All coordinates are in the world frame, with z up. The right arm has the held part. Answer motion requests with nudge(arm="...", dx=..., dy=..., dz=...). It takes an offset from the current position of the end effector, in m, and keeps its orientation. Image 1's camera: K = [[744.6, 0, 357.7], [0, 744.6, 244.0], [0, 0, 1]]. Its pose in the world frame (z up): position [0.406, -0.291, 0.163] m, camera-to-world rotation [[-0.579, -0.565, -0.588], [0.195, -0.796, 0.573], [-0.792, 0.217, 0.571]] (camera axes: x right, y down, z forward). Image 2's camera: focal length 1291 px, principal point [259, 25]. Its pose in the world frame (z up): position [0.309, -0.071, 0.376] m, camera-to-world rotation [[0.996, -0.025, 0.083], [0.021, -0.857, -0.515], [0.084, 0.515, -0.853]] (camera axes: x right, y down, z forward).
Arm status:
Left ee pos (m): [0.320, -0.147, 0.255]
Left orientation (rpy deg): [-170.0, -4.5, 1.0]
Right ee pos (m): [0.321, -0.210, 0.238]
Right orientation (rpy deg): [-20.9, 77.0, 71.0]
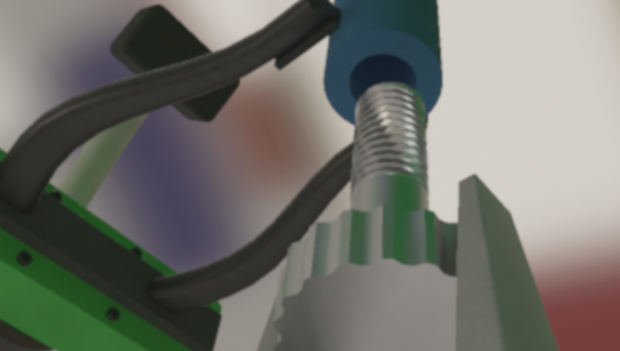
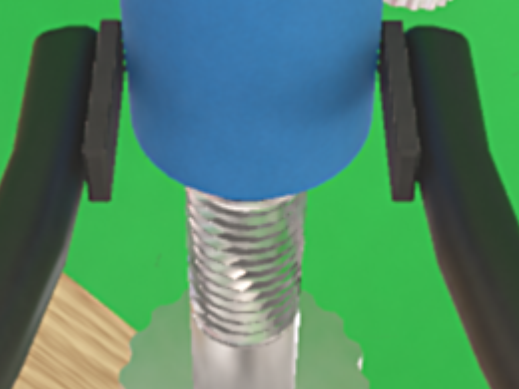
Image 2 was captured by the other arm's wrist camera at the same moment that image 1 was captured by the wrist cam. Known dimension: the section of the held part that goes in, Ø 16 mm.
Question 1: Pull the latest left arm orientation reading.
[-170.0, -4.5, 1.0]
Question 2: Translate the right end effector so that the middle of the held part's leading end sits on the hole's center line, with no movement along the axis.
nudge(arm="right", dx=0.000, dy=0.000, dz=0.002)
